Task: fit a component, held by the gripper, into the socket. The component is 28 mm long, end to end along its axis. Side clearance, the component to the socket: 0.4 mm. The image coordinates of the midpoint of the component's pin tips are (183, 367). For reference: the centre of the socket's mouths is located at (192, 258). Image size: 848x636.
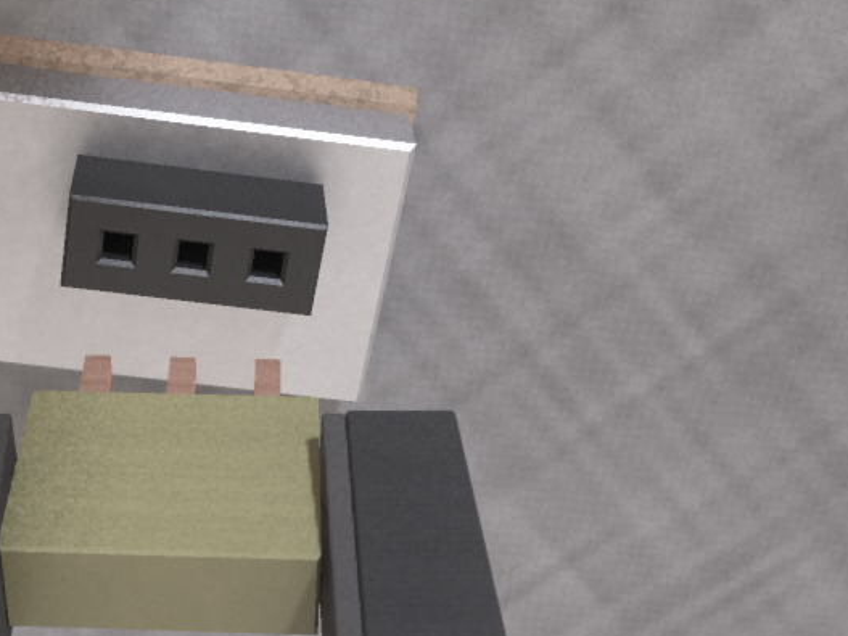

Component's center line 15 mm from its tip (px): (171, 479)
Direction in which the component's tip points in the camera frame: [0.04, -0.53, 0.85]
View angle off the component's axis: 40 degrees
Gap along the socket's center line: 19.4 mm
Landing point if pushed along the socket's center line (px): (188, 264)
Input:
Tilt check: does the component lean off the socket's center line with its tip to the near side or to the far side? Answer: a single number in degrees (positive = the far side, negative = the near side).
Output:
-5
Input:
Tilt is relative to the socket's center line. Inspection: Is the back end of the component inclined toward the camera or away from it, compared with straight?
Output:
The back end is inclined 5° away from the camera.
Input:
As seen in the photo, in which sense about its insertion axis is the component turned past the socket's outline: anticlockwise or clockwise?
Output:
anticlockwise
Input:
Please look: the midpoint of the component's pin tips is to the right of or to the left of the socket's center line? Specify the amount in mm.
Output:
0.4 mm left
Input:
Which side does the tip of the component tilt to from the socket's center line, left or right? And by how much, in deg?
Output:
2 degrees right
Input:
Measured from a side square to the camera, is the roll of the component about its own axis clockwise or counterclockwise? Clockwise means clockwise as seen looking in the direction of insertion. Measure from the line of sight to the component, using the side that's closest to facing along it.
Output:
Counterclockwise
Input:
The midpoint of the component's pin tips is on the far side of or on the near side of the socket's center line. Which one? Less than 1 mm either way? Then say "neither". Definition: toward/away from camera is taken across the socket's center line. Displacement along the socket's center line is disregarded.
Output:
neither
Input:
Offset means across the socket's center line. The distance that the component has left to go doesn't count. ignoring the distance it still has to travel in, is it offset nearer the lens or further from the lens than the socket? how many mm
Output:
further from the lens, 0.8 mm
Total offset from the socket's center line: 0.9 mm
